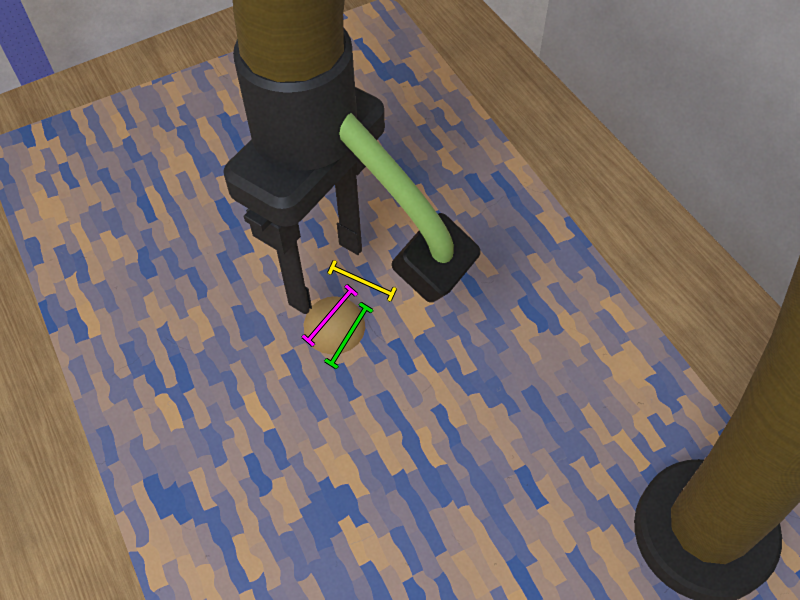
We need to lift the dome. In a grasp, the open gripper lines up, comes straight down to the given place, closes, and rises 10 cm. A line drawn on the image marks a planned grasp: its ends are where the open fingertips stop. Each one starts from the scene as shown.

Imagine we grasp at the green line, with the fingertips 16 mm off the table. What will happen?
It slips out as the fingers close.

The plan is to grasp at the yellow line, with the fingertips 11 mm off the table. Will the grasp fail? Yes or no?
Yes
